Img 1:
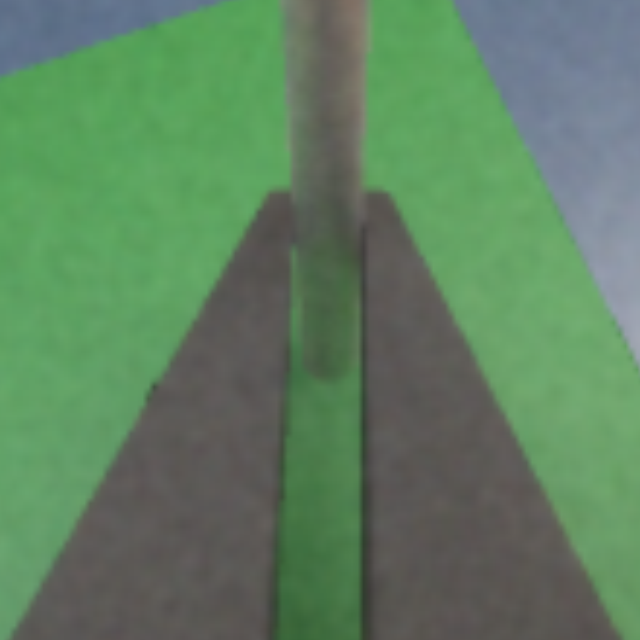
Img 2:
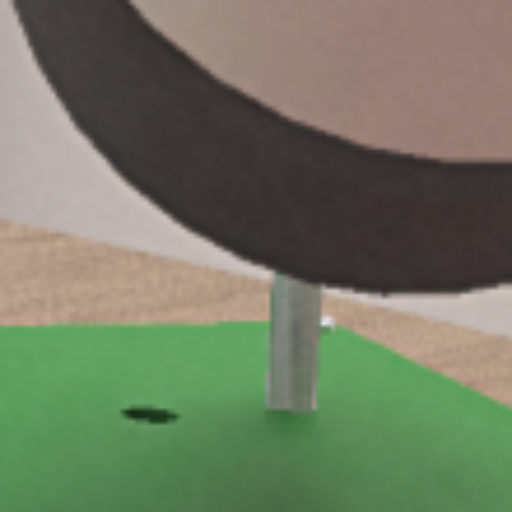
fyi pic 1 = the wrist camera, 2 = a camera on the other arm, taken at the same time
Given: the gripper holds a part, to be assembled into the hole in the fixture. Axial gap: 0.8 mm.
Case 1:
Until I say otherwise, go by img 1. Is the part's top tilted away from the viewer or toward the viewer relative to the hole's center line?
away

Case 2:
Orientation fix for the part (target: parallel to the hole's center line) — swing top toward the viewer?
yes

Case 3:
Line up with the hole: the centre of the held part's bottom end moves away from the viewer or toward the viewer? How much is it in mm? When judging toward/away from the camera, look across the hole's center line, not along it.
2.3 mm toward
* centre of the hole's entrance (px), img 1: (175,404)
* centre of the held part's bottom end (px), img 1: (329,355)
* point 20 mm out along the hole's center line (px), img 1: (157,357)
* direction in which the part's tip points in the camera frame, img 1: [0.01, 0.49, 0.87]
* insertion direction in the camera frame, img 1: [0.00, 0.39, 0.92]
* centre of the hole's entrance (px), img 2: (150,415)
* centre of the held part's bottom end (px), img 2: (290,407)
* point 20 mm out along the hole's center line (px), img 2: (161,259)
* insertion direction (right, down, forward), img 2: [-0.11, 0.93, 0.34]
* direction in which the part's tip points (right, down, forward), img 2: [-0.07, 0.97, 0.23]
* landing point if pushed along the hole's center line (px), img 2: (289,413)
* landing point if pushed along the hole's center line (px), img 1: (329,357)
